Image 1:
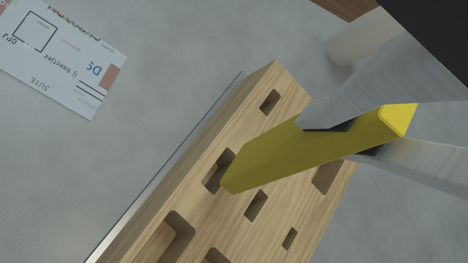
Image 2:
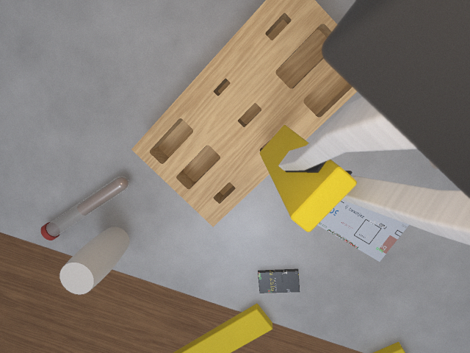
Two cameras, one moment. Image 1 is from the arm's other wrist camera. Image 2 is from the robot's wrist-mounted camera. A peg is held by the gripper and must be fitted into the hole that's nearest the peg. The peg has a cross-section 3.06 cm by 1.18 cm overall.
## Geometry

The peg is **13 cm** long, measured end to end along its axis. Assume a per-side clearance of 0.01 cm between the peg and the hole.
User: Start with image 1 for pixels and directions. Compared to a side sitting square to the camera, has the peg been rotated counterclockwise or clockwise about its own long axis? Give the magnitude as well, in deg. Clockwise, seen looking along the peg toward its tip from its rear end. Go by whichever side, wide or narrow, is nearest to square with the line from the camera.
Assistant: Counterclockwise, 30.4°

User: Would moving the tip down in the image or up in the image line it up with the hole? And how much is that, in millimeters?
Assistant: Up, 2.3 mm

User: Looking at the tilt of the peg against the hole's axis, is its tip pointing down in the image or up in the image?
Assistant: Down

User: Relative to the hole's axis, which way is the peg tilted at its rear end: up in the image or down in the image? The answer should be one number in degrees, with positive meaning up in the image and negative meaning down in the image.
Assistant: 3.7

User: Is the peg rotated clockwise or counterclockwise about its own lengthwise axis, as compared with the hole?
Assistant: Counterclockwise

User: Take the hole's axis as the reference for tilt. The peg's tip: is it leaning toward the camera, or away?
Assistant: away

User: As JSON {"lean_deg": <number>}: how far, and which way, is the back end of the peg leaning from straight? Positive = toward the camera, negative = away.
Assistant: {"lean_deg": 6.8}
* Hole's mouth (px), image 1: [220, 170]
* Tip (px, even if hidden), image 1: [239, 168]
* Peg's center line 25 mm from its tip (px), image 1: [259, 159]
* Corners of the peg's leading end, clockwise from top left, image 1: [244, 144], [257, 155], [233, 194], [219, 183]
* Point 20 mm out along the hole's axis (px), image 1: [238, 165]
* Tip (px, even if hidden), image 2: [276, 143]
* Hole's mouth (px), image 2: [276, 142]
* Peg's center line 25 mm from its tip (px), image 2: [282, 150]
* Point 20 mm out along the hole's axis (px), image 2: [277, 146]
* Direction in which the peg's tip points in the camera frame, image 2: [-0.03, -0.27, 0.96]
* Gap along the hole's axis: 19.7 mm
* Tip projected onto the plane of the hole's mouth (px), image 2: [276, 140]
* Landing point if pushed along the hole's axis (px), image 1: [221, 174]

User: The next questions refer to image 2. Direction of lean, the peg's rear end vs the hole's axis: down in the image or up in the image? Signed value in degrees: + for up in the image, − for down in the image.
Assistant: -2.1

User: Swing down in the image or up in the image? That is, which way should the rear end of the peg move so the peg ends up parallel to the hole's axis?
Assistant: Up
